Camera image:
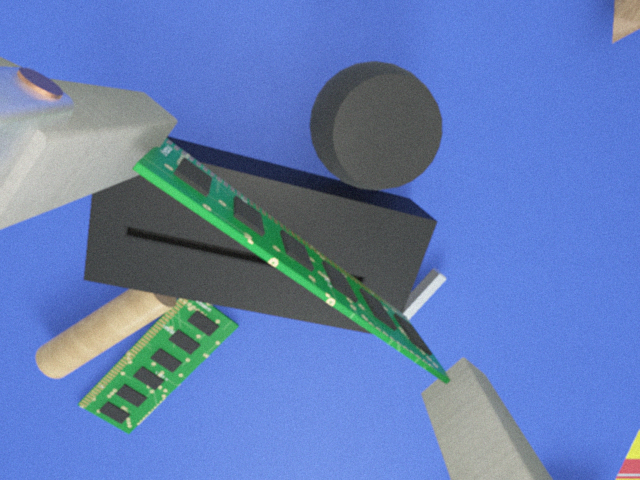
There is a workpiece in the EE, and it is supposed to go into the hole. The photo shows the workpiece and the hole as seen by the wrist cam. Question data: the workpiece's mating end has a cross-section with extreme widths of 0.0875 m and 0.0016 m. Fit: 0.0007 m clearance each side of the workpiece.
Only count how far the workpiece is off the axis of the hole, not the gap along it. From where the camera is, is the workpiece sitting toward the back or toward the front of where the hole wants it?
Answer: front

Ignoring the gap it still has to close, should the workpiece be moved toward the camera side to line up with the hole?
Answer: No

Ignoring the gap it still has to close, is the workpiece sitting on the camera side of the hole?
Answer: Yes

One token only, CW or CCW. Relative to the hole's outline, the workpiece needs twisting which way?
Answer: CCW

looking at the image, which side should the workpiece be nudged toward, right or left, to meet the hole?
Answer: left

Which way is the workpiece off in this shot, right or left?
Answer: It's off to the right.

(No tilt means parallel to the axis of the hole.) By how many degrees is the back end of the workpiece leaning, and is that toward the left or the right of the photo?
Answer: 5.7°, toward the right.

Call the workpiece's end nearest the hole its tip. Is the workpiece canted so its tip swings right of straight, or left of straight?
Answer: Left
